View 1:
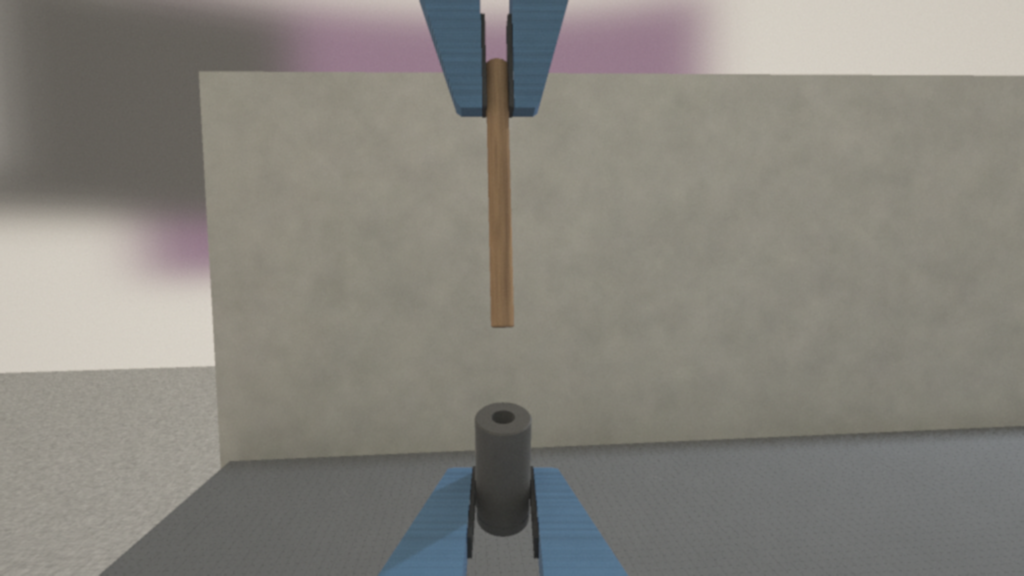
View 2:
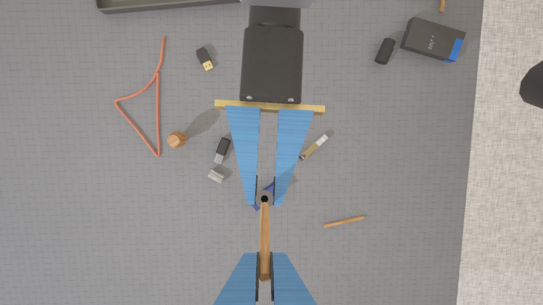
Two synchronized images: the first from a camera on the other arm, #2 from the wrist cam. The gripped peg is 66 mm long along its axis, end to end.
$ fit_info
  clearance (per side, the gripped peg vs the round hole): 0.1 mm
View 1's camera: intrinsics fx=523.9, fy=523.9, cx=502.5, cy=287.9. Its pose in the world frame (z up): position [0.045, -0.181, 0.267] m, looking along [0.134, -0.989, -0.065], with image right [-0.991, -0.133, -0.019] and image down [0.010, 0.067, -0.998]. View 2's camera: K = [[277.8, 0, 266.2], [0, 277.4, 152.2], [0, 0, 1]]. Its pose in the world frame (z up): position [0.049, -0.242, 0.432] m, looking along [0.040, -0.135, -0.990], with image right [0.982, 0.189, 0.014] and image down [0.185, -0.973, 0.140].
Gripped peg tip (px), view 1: (502, 327)
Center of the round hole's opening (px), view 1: (503, 417)
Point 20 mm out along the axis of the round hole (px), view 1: (503, 342)
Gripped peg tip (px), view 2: (264, 205)
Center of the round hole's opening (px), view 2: (264, 198)
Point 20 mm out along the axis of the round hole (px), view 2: (264, 199)
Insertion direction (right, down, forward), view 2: [-0.01, 0.15, 0.99]
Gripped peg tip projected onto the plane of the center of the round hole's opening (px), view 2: (264, 204)
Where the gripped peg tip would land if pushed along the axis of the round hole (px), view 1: (502, 407)
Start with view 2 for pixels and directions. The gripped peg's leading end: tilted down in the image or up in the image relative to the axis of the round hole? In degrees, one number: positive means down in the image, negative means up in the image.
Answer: -27
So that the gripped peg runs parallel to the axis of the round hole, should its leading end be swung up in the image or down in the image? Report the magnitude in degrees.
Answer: Down, 27°
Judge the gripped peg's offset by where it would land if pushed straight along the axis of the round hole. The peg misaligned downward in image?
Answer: Yes
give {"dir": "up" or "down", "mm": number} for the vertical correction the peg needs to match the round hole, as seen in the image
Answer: {"dir": "up", "mm": 4.0}
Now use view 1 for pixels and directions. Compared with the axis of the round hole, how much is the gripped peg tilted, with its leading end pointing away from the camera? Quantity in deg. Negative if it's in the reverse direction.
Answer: -27
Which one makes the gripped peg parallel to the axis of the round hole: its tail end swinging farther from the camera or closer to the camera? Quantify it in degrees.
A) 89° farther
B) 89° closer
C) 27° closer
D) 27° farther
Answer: C
